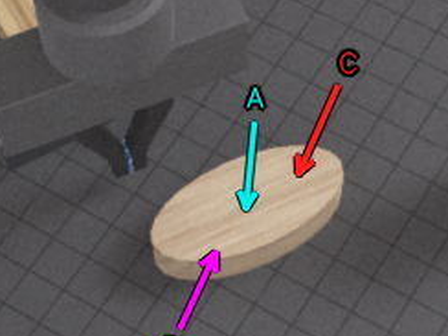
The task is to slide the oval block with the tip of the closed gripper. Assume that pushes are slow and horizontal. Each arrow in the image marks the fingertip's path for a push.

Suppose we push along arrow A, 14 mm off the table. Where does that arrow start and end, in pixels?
From (254, 123) to (246, 208)

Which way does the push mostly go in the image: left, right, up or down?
down

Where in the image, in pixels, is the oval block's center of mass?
(248, 212)

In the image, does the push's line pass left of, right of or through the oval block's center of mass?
Through it

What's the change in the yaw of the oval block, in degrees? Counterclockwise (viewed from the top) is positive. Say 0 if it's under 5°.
0
